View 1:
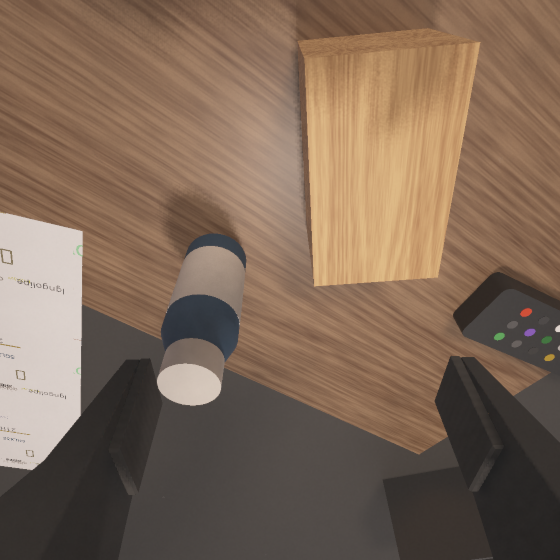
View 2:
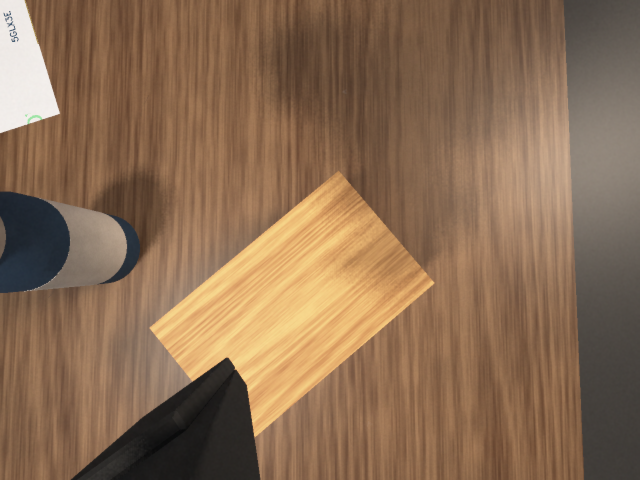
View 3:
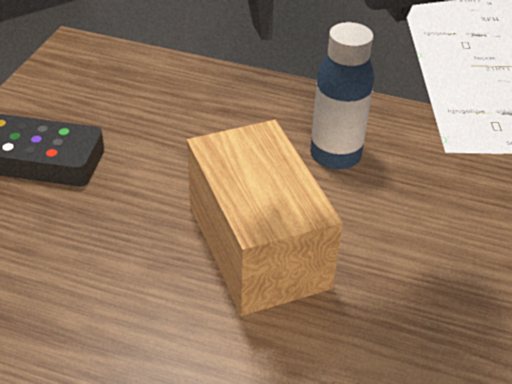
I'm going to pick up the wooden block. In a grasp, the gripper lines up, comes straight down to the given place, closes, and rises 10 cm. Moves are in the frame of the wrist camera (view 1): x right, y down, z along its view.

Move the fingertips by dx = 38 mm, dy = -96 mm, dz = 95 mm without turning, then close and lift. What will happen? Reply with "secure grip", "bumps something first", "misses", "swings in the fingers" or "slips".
secure grip

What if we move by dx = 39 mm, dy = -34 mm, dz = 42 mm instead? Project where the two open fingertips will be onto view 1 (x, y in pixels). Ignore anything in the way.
(306, 254) and (505, 253)

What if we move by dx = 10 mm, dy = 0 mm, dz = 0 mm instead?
(199, 381) and (483, 378)

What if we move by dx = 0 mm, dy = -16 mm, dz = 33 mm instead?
(187, 305) and (401, 304)
